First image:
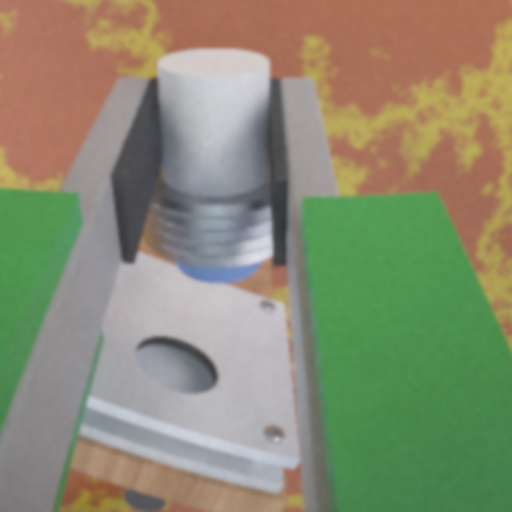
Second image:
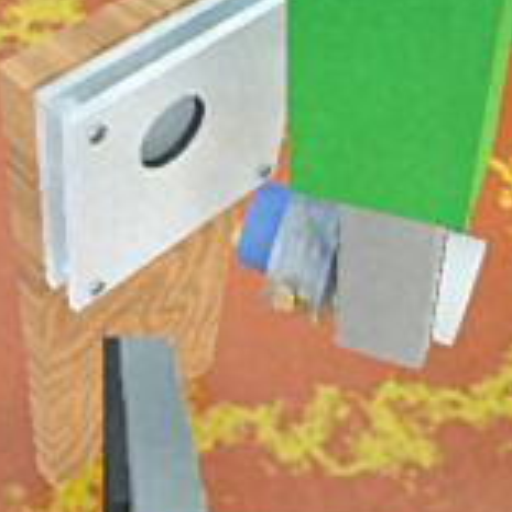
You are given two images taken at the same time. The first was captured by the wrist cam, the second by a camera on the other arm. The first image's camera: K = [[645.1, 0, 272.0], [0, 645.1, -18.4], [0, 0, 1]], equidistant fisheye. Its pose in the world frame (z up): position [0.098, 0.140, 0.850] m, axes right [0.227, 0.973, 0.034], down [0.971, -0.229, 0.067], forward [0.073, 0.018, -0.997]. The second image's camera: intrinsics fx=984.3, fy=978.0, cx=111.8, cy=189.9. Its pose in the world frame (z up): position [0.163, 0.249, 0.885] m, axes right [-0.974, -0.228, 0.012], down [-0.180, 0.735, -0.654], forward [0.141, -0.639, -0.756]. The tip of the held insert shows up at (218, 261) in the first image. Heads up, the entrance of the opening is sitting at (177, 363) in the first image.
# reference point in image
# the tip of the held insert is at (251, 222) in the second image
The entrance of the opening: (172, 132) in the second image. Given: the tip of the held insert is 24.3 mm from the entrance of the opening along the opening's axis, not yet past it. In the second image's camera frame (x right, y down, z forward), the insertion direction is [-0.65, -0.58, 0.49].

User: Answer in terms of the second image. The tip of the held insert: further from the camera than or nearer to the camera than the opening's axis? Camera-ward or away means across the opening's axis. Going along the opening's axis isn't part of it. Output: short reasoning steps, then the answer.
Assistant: The second image: tip at (251, 222), opening at (172, 132)
The first image: tip at (218, 261), opening at (177, 363)
Let g be the gap along the axis, d the offset away from the second image's camera, and s the offset downward in the second image
s ≈ 4.2 mm
In the second image it looks 24.4 mm out along the axis: 0.88 g + 0.48 d - 0.01 s = 24.4
In the first image it looks -1.5 mm across the axis (right is positive): -0.7 d + 0.71 s = -1.5
Solving: g = 24.3 mm, d = 6.4 mm
Final answer: Further
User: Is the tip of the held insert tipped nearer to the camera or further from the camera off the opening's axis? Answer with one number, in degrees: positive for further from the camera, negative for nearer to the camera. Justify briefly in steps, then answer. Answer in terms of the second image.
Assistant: If it were straight, the held insert would be seen about 68° from end-on
It's seen about 79° from end-on
Its rear end leans 79 - 68 = 11° further from the camera, so its tip points nearer to the camera
Final answer: -11
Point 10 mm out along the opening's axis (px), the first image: (193, 331)
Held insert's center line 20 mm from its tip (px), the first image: (215, 177)
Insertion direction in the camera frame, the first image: [-0.39, 0.92, 0.05]
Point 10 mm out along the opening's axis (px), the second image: (205, 158)
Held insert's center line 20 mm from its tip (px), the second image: (346, 253)
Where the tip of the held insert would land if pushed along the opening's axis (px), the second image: (171, 156)
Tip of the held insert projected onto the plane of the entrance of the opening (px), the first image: (179, 343)
